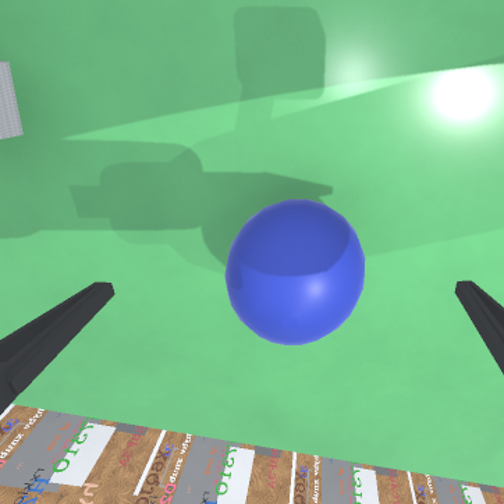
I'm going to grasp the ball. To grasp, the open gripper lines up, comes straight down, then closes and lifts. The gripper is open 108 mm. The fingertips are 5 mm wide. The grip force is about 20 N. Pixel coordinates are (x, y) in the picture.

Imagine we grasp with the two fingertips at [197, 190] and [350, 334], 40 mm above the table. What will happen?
It's held firmly, and lifts cleanly.
